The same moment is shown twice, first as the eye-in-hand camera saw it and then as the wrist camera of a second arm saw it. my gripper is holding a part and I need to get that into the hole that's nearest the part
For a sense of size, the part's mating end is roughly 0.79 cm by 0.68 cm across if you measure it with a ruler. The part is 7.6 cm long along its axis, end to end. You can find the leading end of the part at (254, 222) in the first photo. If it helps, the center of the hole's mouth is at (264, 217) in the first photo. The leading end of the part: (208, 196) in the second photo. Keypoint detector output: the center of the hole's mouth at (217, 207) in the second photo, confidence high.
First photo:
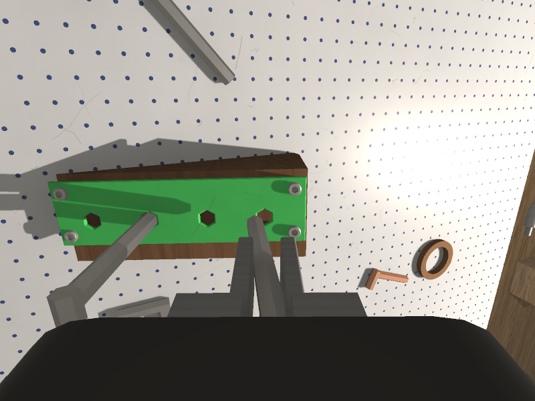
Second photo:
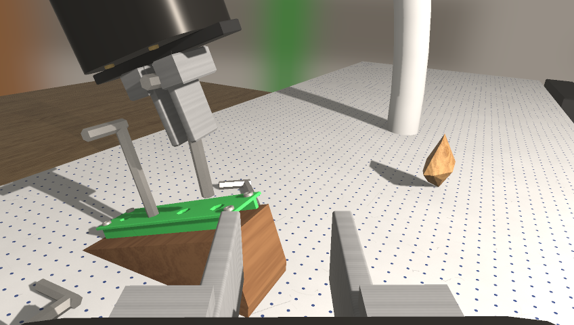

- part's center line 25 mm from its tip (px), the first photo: (259, 247)
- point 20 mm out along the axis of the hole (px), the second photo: (206, 176)
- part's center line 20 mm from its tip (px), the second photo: (200, 164)
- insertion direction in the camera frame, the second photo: [0.28, 0.94, 0.20]
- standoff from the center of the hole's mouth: 7.4 mm
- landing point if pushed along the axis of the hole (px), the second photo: (212, 207)
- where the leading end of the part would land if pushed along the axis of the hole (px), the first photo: (255, 216)
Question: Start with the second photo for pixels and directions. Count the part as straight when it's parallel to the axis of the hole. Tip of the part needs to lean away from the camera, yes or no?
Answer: No
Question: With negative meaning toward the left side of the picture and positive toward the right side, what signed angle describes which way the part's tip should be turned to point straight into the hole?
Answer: +5.1°
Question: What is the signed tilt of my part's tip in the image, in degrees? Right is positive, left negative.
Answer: -5.1°
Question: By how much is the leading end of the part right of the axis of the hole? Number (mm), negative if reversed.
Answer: -2.9
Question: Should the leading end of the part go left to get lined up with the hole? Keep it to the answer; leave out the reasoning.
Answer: no
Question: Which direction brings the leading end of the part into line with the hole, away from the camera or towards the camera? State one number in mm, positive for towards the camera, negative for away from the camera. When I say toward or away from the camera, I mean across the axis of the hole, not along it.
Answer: 3.4
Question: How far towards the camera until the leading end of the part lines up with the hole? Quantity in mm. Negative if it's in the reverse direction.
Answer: 3.4
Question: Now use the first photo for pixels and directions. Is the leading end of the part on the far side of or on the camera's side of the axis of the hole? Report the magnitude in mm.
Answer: 0.2 mm to the camera's side
